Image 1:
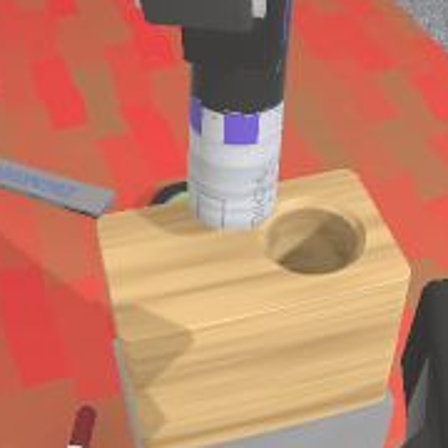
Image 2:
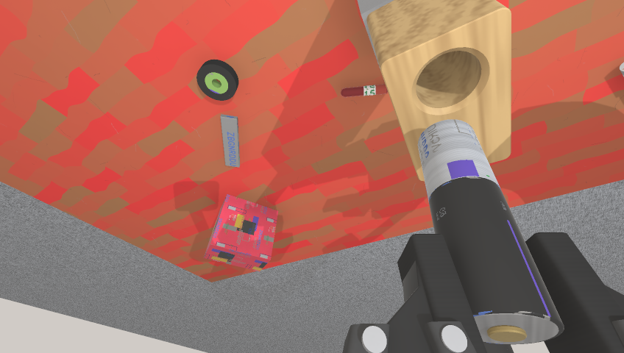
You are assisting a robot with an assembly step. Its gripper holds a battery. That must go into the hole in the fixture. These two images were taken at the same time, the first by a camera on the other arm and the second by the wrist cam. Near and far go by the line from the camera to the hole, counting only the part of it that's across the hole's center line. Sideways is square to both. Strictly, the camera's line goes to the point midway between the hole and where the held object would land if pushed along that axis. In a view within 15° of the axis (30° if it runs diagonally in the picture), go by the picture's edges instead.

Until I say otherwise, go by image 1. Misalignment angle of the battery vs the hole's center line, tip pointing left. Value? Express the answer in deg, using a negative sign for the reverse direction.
3
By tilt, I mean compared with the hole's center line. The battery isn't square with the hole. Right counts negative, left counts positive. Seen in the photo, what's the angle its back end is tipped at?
-3°
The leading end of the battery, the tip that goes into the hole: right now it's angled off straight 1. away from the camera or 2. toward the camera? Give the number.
2
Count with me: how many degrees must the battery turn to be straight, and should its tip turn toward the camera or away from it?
6 degrees, away from the camera.
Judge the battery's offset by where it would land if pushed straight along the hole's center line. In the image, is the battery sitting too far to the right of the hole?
No
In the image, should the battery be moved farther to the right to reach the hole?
Yes
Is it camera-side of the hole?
No.
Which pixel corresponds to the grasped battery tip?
x=231, y=203
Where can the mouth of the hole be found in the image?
x=311, y=234
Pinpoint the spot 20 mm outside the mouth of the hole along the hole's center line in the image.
x=315, y=173
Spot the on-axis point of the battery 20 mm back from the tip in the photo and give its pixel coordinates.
x=235, y=133
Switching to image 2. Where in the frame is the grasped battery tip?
x=445, y=141
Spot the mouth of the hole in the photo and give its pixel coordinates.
x=449, y=84
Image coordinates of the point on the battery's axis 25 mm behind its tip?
x=459, y=185
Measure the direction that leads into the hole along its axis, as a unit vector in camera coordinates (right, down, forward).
[0.04, -0.73, 0.68]
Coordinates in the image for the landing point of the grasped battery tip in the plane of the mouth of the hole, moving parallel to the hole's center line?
x=438, y=127
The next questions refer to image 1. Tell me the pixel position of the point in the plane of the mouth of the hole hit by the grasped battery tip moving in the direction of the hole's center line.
x=232, y=230
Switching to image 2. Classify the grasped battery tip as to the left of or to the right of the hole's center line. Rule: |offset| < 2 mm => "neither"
Left
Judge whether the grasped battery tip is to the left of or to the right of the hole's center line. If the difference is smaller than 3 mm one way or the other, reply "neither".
Left
